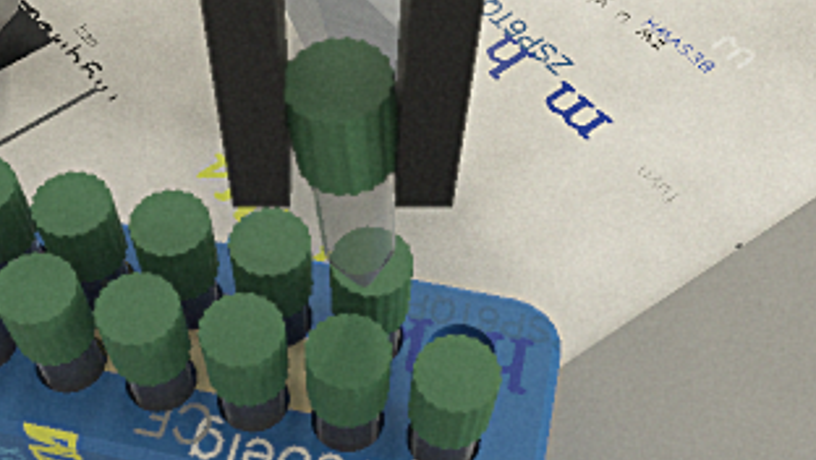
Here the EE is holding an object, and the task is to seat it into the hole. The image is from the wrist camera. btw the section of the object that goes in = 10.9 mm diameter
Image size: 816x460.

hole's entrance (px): [460, 354]
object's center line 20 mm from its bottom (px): [353, 200]
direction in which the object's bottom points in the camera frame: [0.09, 0.45, 0.89]
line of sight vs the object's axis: 34°
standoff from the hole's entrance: 26.8 mm
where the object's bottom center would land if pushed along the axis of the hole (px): [361, 362]
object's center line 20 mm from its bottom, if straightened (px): [367, 200]
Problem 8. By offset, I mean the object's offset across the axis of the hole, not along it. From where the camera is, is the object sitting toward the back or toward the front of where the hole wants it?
front
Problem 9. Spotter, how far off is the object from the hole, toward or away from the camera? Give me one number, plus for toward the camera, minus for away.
+4.0 mm
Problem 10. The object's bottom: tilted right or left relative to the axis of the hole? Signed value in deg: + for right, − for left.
5
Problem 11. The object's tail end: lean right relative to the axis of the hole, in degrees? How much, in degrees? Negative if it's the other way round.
-5
